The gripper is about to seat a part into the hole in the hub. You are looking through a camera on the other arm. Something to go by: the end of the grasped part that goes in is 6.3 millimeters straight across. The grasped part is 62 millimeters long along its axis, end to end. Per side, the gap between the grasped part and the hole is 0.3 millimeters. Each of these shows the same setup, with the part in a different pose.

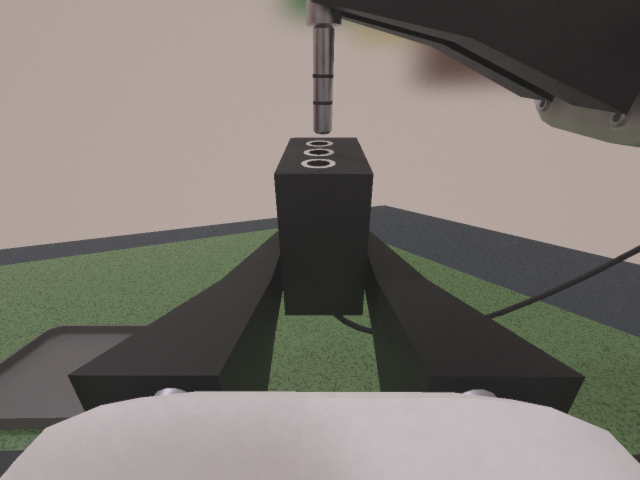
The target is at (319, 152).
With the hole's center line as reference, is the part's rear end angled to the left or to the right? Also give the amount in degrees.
right, 1°
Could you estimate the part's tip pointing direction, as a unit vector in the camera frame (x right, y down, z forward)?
[-0.01, 0.87, 0.49]

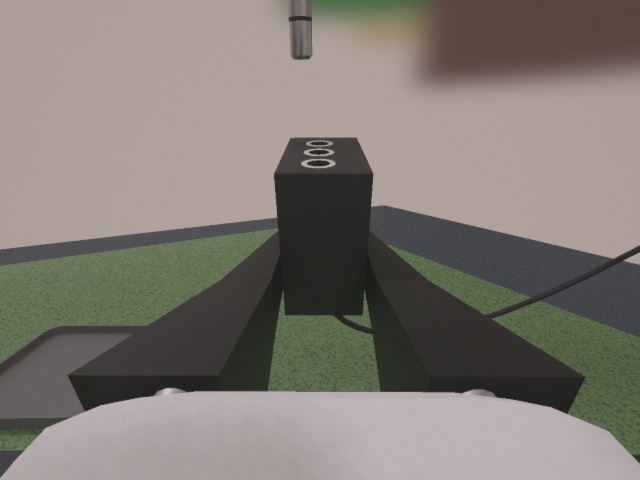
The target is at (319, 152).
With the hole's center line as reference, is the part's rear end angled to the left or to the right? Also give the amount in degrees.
0°
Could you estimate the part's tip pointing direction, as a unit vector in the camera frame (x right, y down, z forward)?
[0.01, 0.87, 0.49]

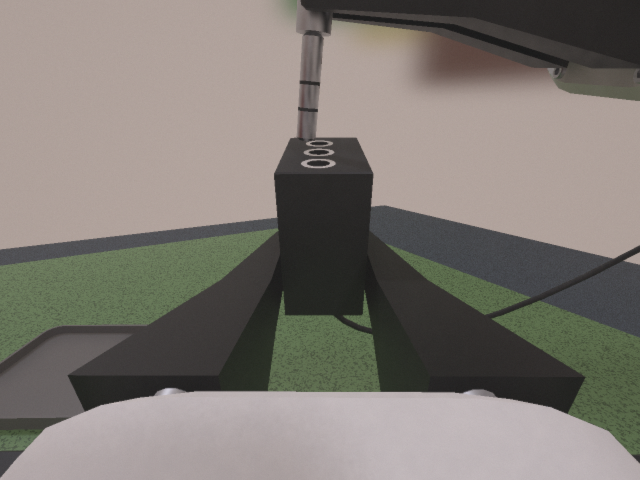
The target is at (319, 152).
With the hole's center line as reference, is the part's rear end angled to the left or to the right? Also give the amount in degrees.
right, 6°
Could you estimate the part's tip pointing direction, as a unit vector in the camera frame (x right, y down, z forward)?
[-0.09, 0.90, 0.43]

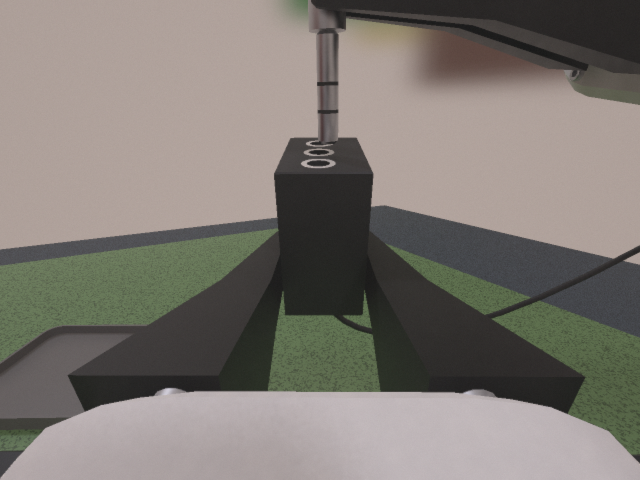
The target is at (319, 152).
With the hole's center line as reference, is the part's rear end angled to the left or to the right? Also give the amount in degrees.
left, 1°
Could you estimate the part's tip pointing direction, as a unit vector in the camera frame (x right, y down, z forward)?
[0.02, 0.89, 0.45]

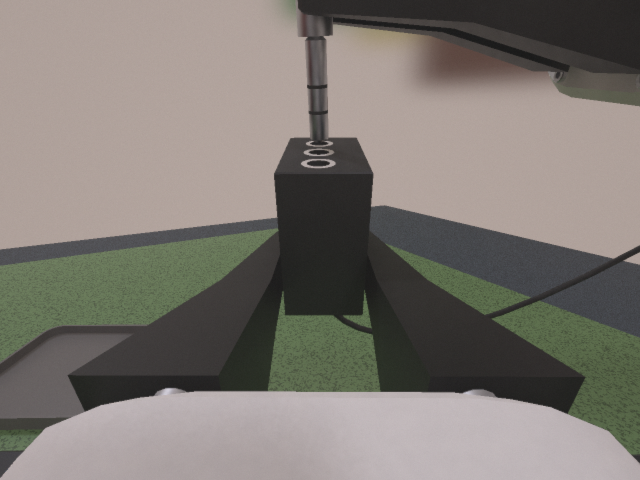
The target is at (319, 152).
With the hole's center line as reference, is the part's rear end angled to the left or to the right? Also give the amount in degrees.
left, 2°
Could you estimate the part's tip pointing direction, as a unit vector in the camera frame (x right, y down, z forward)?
[0.04, 0.83, 0.55]

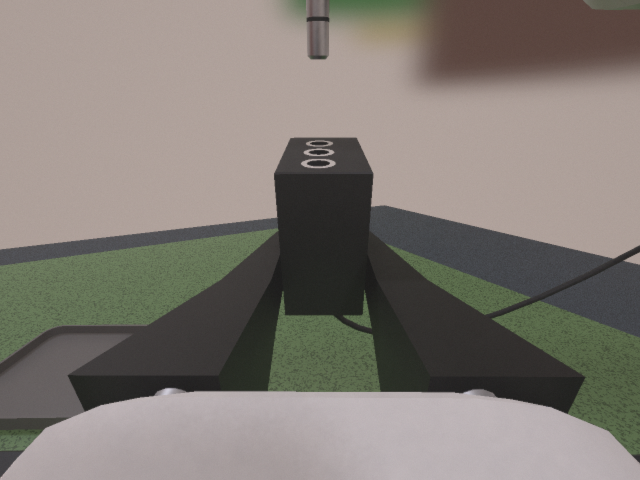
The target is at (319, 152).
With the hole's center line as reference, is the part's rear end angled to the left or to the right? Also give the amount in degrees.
0°
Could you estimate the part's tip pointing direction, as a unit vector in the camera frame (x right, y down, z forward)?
[0.01, 0.87, 0.49]

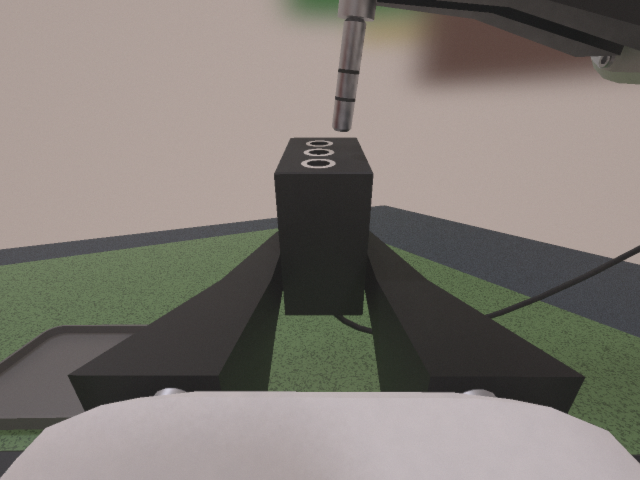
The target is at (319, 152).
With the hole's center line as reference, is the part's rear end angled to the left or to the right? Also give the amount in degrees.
right, 6°
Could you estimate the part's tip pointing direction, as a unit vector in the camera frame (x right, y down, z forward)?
[-0.10, 0.87, 0.49]

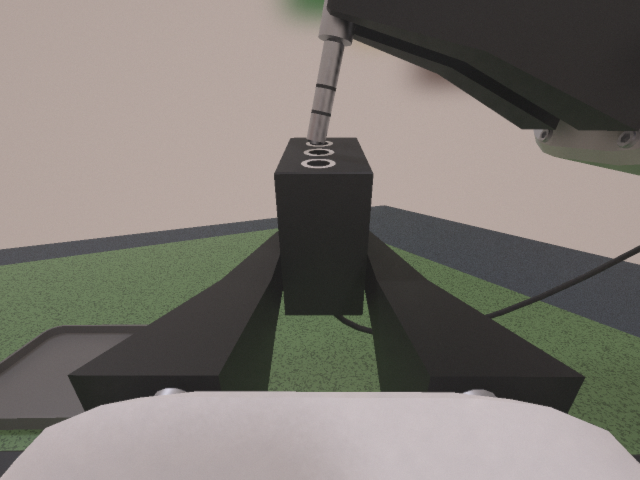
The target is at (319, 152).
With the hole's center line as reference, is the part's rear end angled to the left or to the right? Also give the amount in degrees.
right, 12°
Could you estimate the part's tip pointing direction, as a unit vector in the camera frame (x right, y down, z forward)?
[-0.20, 0.92, 0.34]
